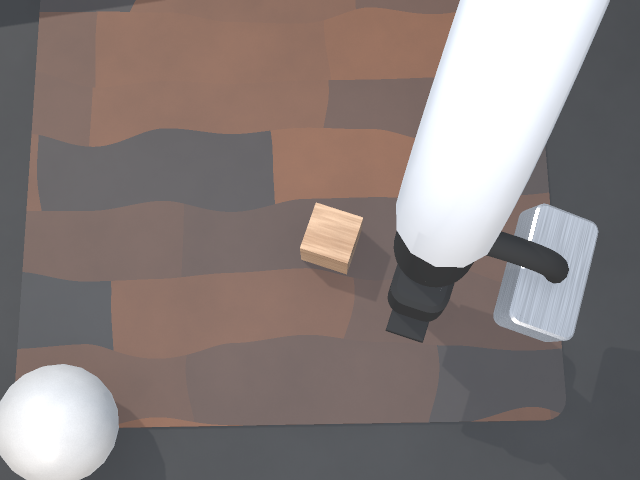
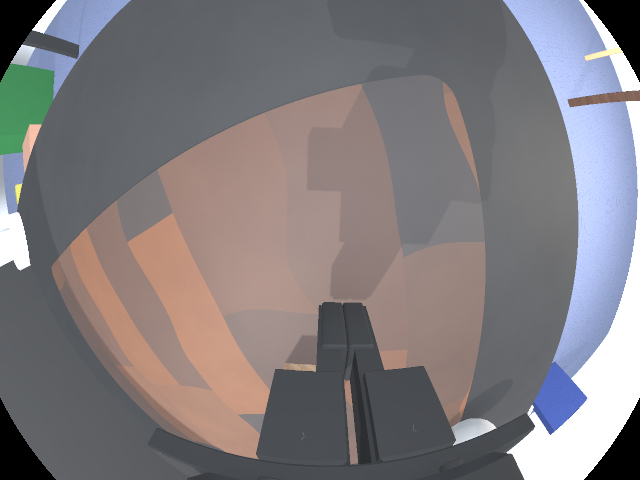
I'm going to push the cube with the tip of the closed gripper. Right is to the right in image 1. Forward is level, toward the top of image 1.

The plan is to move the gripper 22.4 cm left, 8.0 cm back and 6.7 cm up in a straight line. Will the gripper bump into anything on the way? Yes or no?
No
